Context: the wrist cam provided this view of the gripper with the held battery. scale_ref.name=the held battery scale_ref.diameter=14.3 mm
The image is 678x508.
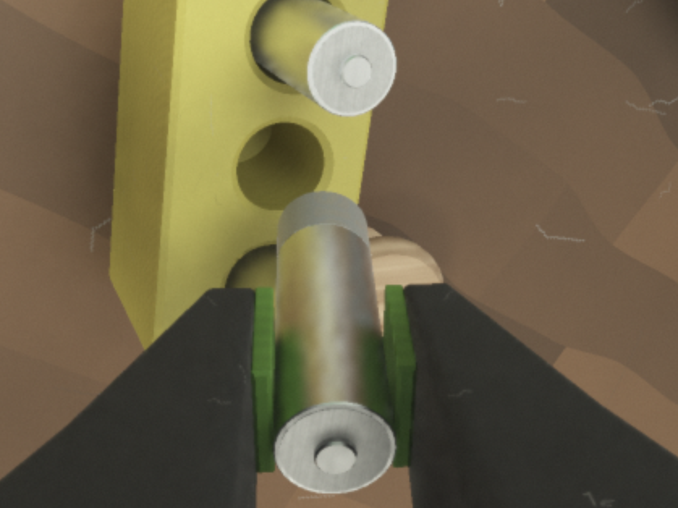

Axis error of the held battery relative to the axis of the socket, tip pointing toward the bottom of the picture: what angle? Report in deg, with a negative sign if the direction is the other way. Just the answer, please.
-7
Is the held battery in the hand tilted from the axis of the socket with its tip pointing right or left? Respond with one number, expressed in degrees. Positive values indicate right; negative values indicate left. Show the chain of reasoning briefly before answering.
Tip at (322, 229)
50 mm back along its center line: (335, 451)
If it were straight, that would be at (485, 387)
The difference has a component of 141.2 px left
At about 8.0 px/mm, that's 141.2 / 8.0 = 17.6 mm
Its rear end leans asin(17.6 / 50) = 21° that way, so its tip points right
=> +21
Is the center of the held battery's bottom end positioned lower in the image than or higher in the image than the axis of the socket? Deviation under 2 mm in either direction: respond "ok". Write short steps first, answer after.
Tip at (322, 229), socket at (283, 169)
Gap along the axis ≈ 18.0 mm
Pushed straight in, it lands at (283, 191)
Its miss has a component of 21.3 px toward the bottom of the picture
Scale that way ≈ 5.37 px/mm
Offset = 21.3 / 5.37 = 4.0 mm
=> Lower
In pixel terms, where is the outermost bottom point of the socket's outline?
(285, 212)
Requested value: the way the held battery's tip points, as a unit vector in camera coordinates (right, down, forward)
[-0.09, -0.52, 0.85]
